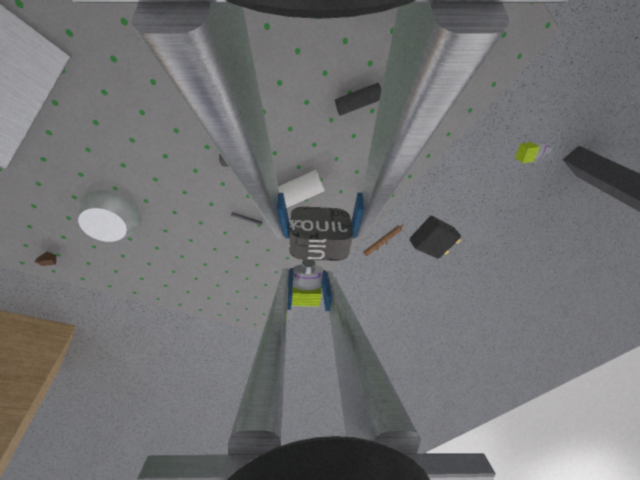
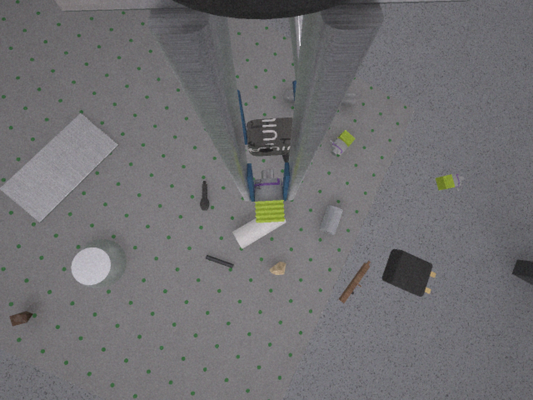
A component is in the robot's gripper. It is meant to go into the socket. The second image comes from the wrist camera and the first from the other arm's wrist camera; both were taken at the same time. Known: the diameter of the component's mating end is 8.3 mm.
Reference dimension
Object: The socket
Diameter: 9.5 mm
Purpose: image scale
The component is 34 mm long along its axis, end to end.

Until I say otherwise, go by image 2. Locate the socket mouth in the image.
(266, 150)
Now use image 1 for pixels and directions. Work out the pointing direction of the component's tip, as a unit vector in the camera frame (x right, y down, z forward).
[0.09, -0.76, -0.64]
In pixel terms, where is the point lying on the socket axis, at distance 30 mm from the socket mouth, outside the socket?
(307, 280)
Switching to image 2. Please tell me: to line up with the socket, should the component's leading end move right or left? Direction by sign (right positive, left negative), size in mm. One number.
0.0
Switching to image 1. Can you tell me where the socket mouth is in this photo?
(310, 245)
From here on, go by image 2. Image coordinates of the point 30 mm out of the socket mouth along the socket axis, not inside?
(268, 195)
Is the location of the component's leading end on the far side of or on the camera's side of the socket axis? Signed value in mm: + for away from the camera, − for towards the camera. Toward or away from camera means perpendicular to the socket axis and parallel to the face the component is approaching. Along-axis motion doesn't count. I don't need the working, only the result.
0.1
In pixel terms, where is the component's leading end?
(267, 170)
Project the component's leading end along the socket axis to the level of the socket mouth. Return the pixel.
(266, 150)
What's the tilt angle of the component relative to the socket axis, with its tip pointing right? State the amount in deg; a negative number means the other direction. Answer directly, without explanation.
0
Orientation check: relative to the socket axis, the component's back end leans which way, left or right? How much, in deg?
0°
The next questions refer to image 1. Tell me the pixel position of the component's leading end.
(308, 262)
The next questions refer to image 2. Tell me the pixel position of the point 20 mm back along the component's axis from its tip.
(269, 200)
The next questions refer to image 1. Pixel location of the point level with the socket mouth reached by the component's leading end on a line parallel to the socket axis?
(310, 245)
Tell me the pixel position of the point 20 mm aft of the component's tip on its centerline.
(306, 284)
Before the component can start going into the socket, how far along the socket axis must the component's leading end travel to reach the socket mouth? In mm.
13.8 mm
